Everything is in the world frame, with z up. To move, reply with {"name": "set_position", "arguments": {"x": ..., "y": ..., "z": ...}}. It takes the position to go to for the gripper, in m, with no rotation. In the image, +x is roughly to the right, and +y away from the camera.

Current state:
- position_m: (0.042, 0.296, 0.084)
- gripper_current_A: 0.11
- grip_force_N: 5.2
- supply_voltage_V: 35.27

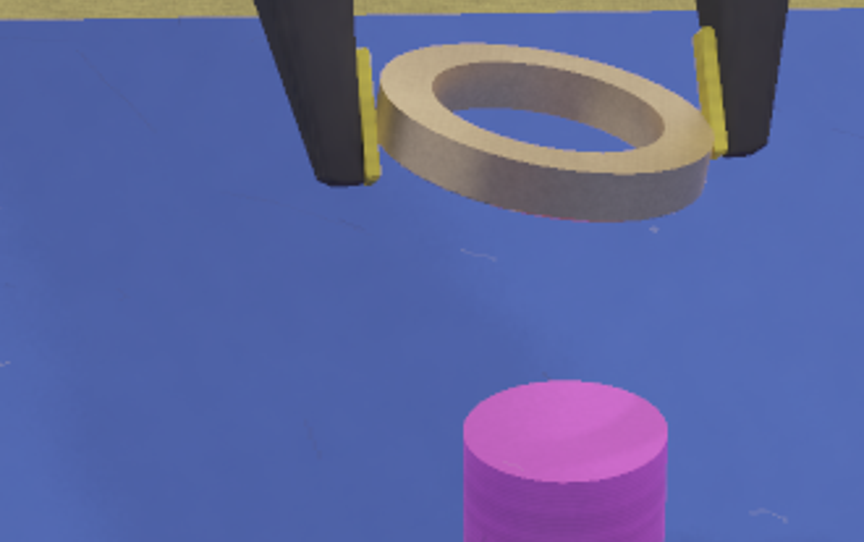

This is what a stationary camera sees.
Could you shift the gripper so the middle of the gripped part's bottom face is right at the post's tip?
{"name": "set_position", "arguments": {"x": 0.046, "y": 0.284, "z": 0.054}}
